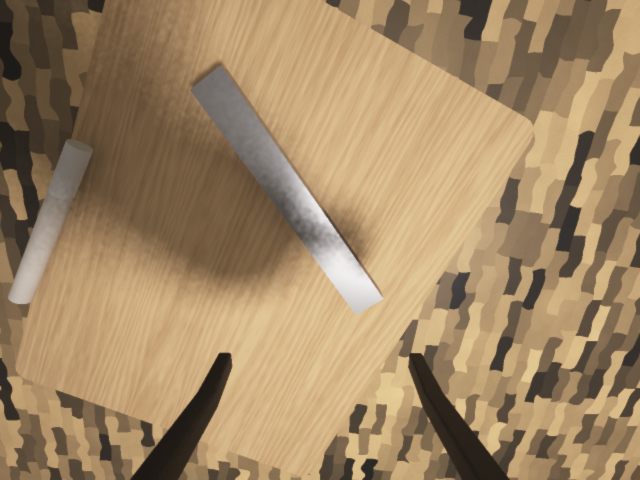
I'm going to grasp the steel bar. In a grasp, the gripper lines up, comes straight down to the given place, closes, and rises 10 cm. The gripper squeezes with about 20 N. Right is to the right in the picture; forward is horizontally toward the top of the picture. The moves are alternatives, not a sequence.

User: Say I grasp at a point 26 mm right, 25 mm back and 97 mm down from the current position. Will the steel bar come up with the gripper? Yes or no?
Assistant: No

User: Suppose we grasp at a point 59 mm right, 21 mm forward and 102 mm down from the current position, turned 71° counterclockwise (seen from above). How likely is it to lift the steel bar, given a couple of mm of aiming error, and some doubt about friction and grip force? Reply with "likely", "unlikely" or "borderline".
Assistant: unlikely

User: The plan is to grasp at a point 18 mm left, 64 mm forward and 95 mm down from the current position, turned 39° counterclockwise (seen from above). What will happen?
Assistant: It's held firmly, and lifts cleanly.

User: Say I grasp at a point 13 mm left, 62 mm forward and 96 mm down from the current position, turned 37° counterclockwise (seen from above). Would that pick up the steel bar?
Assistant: Yes

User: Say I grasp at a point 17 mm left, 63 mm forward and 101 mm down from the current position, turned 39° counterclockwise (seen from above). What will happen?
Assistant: It's held firmly, and lifts cleanly.

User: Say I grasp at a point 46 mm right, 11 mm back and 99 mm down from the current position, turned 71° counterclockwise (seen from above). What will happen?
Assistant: It slips out as the fingers close.

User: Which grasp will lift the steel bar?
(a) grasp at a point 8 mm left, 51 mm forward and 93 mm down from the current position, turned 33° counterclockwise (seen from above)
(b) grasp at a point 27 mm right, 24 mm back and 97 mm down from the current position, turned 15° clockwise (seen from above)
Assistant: (a)

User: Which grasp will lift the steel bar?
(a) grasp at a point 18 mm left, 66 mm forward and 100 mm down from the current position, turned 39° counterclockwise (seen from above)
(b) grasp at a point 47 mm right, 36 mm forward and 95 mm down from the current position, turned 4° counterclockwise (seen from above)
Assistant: (a)
